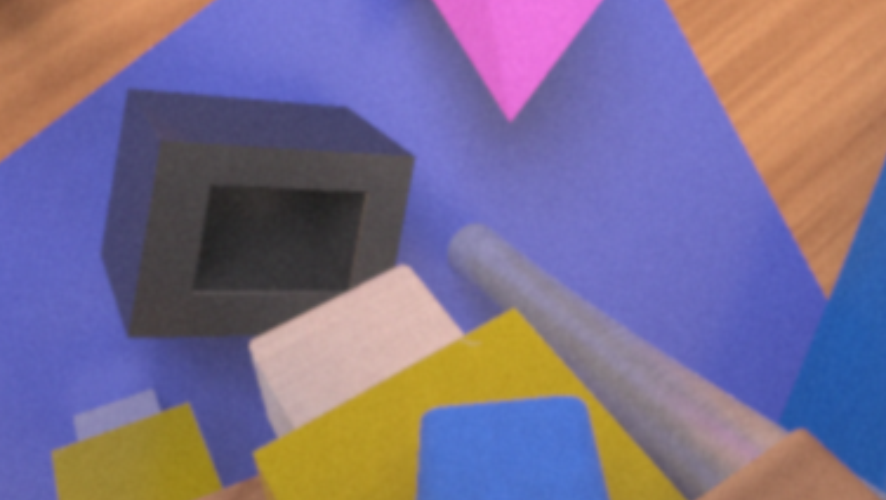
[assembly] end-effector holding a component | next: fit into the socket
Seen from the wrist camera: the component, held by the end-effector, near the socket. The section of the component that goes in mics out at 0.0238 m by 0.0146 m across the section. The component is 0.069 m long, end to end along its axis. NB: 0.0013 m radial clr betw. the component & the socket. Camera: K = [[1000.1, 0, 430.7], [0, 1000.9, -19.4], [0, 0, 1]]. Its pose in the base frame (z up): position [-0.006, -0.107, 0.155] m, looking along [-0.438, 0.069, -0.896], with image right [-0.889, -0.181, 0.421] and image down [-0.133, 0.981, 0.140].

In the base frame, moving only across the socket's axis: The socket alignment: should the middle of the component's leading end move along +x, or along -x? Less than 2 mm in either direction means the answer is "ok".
ok

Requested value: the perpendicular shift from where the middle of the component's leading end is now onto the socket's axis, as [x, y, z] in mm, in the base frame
[0.0, -3.2, 0.0]

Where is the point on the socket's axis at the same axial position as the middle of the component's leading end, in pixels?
(339, 314)

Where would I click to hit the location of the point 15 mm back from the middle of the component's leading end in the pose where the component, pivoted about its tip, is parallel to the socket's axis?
(376, 391)

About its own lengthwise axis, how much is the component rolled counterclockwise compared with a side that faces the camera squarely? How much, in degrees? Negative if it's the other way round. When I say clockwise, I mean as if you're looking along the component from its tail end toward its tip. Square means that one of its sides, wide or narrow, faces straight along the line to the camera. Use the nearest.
-15

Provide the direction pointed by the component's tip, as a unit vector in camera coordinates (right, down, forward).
[-0.51, -0.39, 0.77]

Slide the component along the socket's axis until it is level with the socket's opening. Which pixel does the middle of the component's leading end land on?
(280, 260)

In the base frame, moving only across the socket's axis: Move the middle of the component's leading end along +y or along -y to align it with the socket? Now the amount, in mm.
3.2 mm -y

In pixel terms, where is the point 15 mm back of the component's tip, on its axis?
(387, 415)

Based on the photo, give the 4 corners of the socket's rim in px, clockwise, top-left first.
(212, 186), (366, 193), (348, 291), (194, 292)

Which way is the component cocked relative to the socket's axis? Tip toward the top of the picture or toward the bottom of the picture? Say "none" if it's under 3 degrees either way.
up

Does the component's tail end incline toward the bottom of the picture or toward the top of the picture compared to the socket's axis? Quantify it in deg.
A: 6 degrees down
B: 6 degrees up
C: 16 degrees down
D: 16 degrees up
C

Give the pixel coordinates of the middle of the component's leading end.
(335, 336)

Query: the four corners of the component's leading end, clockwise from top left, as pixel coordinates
(251, 340), (401, 265), (411, 333), (269, 409)

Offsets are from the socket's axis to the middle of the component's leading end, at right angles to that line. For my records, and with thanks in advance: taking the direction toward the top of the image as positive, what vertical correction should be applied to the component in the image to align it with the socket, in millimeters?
+3.2 mm

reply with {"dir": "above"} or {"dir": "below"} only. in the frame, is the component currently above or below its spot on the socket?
{"dir": "below"}

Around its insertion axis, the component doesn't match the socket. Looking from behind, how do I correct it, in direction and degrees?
Clockwise by 26°

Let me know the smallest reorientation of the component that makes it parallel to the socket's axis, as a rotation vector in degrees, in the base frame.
[14, 10, 0]

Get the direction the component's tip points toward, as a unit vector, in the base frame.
[0.17, -0.24, -0.96]

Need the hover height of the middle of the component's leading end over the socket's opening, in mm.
27.0

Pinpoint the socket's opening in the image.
(283, 241)

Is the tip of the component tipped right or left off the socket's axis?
left

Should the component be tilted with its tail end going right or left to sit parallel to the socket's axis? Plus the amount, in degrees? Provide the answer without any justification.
7 degrees left
